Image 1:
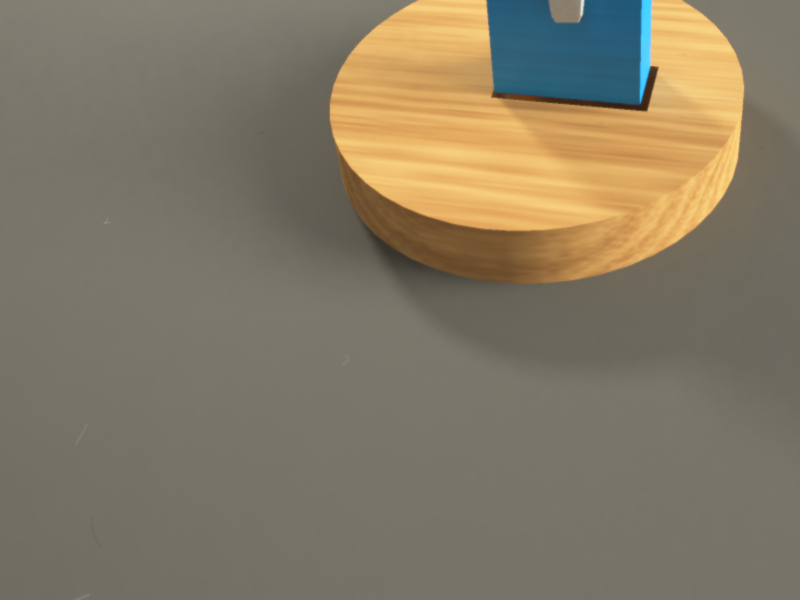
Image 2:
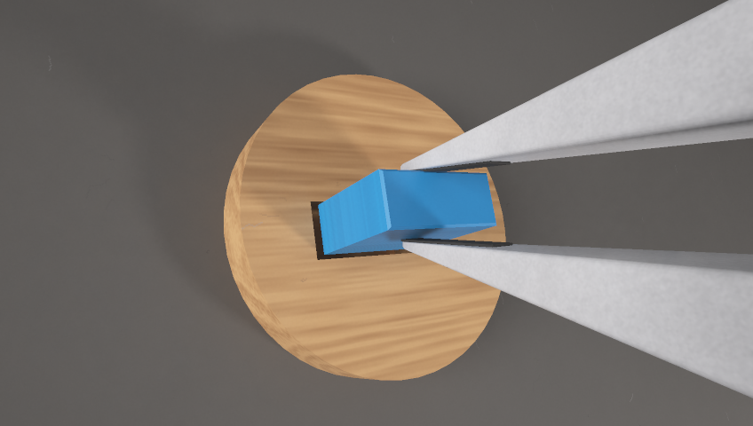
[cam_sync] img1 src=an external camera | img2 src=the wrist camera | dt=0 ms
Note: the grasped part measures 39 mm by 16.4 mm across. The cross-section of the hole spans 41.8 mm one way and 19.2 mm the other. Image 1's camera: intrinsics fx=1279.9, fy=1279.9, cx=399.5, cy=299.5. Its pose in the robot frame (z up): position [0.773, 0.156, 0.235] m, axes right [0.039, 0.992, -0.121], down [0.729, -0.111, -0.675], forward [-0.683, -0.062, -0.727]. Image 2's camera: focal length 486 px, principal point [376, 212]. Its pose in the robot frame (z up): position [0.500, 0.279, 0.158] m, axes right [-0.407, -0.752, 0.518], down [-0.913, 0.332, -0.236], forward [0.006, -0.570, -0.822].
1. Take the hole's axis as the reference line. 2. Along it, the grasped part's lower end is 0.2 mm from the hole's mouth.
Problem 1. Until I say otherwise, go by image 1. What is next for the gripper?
It's lined up and straight, so push it straight in.
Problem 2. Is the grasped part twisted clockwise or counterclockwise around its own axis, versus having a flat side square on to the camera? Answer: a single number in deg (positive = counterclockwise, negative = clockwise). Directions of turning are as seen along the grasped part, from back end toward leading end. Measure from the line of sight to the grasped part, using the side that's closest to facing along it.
-13
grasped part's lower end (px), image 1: [572, 81]
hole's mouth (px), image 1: [574, 82]
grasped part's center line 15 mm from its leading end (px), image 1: [570, 35]
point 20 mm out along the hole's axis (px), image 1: [573, 19]
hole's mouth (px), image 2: [369, 228]
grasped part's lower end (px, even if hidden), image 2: [371, 228]
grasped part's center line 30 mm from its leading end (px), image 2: [423, 206]
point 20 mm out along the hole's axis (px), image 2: [402, 214]
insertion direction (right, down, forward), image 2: [-0.52, 0.24, 0.82]
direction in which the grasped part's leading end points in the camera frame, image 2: [-0.52, 0.24, 0.82]
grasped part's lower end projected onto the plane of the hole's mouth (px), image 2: [371, 228]
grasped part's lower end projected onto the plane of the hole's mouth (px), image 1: [572, 81]
